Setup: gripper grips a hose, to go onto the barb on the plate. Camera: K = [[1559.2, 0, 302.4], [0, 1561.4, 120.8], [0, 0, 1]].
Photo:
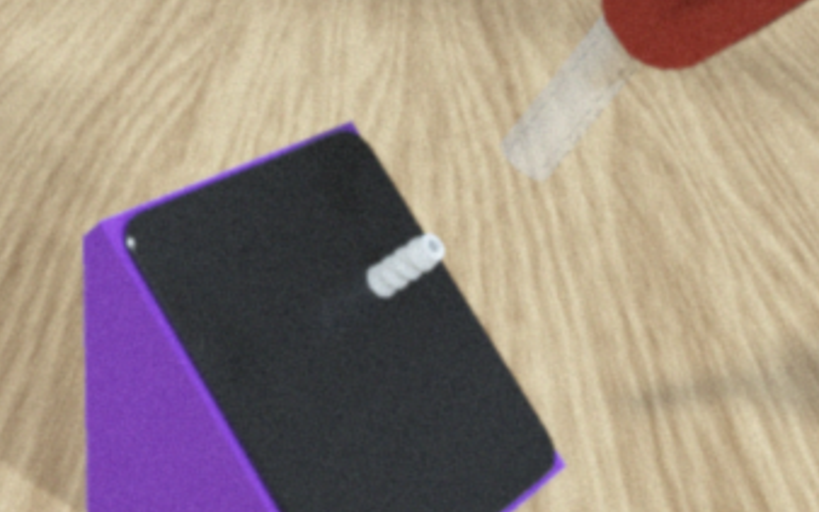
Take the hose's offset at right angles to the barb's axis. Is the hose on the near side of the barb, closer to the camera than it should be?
Yes

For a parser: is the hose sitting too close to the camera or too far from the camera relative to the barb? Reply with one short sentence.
It is too close to the camera.

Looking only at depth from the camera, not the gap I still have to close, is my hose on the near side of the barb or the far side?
It's on the near side.

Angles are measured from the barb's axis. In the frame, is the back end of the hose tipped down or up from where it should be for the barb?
up

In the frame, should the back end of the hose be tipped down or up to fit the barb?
down

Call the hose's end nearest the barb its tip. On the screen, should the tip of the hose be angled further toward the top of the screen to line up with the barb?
Yes

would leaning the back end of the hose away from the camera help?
no

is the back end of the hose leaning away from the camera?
yes

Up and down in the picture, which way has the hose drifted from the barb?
Up

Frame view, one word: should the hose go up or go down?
down
